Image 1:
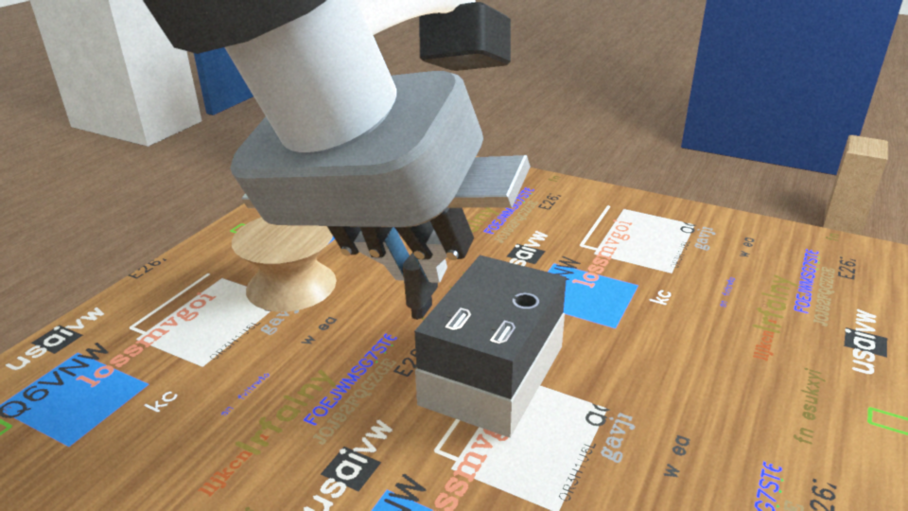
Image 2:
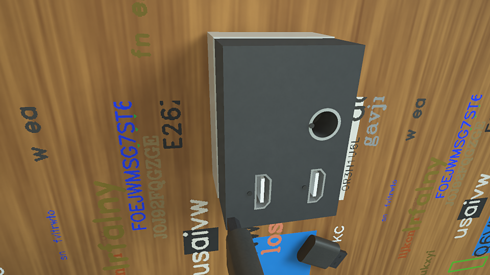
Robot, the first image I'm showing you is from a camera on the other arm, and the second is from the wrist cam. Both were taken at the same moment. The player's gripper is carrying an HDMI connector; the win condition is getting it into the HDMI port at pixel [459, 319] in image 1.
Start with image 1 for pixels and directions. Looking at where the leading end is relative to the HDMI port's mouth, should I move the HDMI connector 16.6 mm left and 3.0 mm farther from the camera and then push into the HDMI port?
No. That move goes the wrong way. Tilt the HDMI connector's rear end 4° farther from the camera, pivoting on its leading end. Move the HDMI connector 16.6 mm right and 3.0 mm farther from the camera. Then push it straight in.
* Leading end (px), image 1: (423, 310)
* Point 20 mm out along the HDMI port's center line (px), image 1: (459, 284)
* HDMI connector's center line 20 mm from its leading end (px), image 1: (420, 276)
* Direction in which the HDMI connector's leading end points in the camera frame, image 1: [0.03, 0.80, 0.60]
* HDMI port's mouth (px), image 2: (262, 191)
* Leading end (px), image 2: (233, 230)
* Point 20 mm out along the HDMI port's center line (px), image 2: (278, 224)
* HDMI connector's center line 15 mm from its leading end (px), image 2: (241, 263)
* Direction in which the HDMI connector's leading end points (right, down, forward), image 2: [-0.24, -0.48, 0.85]
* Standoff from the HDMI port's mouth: 7.9 mm
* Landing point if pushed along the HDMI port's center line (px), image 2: (229, 217)
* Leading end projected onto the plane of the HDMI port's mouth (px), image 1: (423, 324)
